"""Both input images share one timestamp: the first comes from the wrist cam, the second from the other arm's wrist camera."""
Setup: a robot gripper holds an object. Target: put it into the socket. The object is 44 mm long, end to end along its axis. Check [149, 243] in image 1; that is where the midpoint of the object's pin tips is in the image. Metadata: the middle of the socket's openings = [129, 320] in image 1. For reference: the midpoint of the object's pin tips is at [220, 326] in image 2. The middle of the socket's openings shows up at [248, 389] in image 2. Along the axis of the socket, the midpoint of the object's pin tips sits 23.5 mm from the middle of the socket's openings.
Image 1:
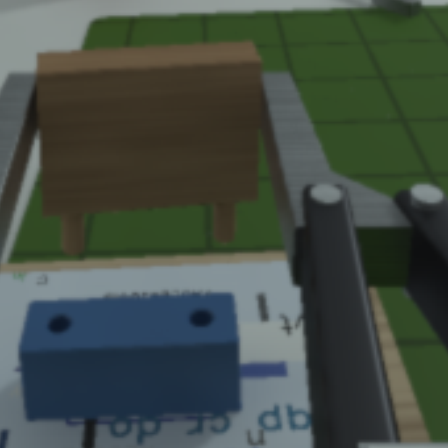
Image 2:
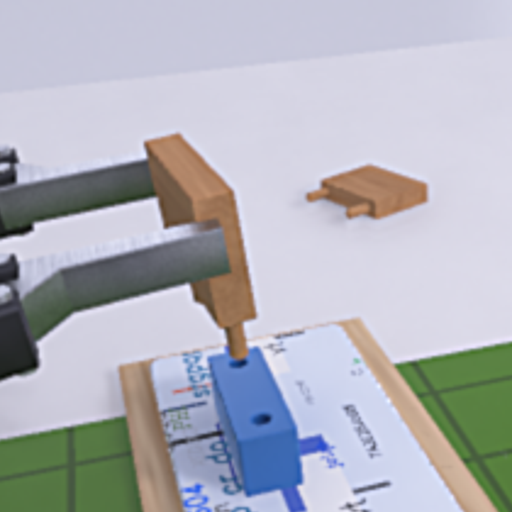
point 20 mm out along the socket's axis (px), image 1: [124, 242]
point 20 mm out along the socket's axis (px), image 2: [239, 325]
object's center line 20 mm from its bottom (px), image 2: [205, 256]
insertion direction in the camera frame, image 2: [0.07, 0.84, 0.54]
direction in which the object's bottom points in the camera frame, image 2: [0.11, 0.80, 0.59]
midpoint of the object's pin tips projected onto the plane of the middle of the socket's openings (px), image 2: [232, 404]
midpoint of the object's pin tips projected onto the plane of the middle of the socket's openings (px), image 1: [155, 337]
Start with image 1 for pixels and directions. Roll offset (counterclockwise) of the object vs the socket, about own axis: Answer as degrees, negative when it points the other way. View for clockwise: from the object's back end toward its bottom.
7
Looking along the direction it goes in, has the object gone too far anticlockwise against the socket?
Yes
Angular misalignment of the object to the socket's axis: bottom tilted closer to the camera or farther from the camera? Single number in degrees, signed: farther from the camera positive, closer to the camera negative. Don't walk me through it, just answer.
3
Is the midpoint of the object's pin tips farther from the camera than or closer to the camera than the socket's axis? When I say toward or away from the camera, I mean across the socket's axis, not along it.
closer
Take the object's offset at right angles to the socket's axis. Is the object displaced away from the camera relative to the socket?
No
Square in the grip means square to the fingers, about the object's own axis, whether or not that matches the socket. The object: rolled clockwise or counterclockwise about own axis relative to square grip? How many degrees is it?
7 degrees counterclockwise
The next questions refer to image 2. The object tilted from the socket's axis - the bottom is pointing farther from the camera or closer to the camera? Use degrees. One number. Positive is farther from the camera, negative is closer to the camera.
3
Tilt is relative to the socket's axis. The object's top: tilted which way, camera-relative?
Toward the camera.
